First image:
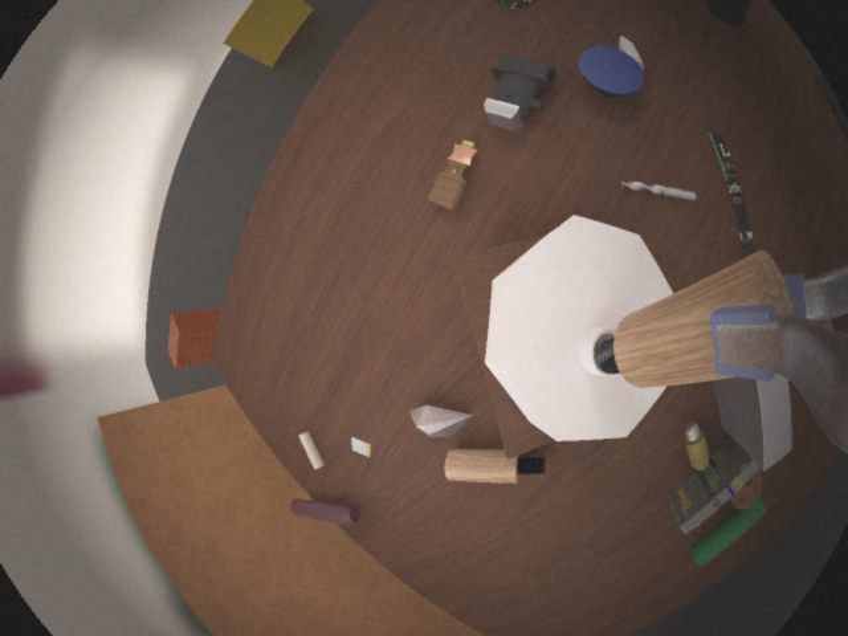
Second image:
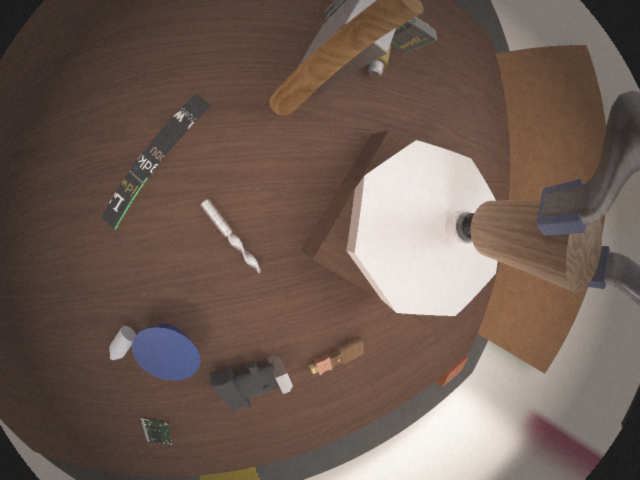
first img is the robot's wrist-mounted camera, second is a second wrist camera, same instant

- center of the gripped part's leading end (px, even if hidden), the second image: x=471, y=225
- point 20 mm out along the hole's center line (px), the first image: x=638, y=353
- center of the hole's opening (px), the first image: x=609, y=351
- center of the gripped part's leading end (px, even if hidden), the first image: x=609, y=357
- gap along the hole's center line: 1.4 mm
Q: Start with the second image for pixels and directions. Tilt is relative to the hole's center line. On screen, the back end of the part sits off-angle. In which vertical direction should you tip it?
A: Up
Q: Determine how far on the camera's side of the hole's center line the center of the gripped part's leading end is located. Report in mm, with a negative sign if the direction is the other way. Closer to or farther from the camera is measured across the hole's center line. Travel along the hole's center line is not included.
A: -2.4
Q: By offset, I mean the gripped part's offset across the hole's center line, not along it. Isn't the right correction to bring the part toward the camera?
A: Yes
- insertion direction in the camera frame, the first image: [-0.01, 0.05, 1.00]
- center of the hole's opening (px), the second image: x=467, y=227
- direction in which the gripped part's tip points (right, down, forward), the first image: [0.01, 0.23, 0.97]
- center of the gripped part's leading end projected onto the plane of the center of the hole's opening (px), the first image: x=607, y=357
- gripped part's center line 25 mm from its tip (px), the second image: x=494, y=229
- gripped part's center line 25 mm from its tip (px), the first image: x=645, y=348
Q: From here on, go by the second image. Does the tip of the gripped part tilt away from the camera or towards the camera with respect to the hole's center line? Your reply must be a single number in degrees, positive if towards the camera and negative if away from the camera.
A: -8
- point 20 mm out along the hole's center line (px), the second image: x=488, y=225
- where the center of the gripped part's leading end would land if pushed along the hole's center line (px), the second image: x=469, y=225
